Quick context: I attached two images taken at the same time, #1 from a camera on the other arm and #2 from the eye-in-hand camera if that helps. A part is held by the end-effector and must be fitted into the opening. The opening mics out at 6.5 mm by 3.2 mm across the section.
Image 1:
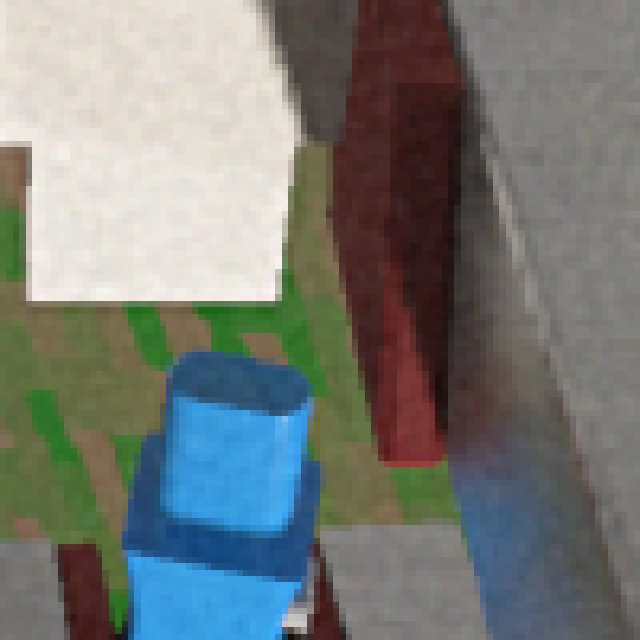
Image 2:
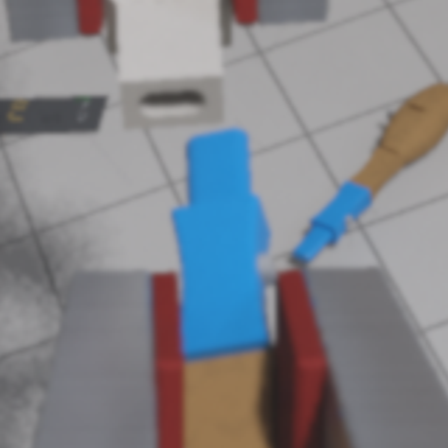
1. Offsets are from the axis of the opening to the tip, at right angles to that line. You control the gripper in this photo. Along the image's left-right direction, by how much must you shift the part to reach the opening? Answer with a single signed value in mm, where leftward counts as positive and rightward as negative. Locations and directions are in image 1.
+4.2 mm

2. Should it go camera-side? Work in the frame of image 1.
No.
